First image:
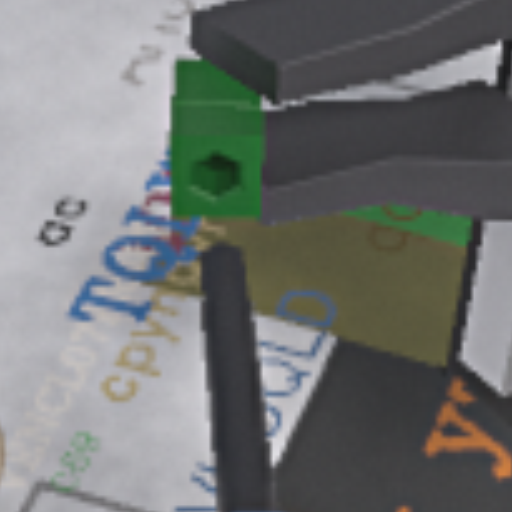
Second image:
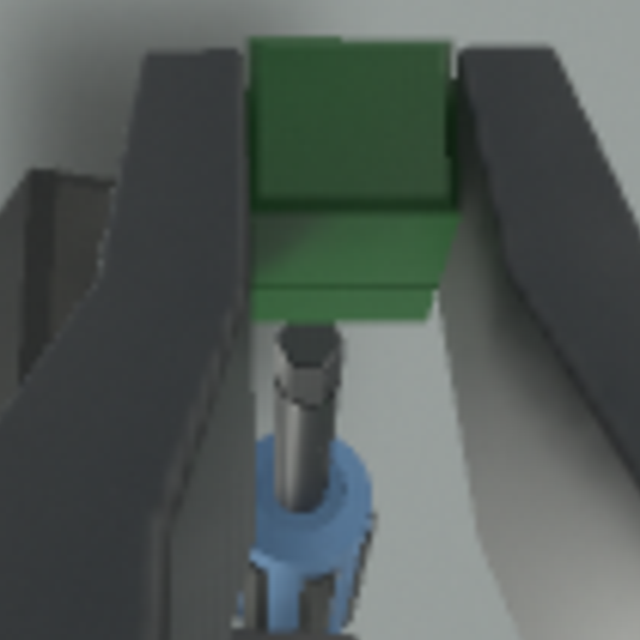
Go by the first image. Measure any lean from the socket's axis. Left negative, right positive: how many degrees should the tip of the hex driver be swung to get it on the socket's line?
3.8°
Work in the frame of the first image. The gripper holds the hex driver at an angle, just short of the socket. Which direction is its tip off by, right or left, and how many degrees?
Left, 3.8 degrees
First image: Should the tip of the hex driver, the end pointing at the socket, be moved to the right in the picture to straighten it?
Yes
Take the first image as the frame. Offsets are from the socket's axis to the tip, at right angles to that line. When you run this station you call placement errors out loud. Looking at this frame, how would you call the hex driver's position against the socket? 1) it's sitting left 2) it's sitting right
2
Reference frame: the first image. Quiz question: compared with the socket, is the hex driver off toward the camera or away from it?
Toward it
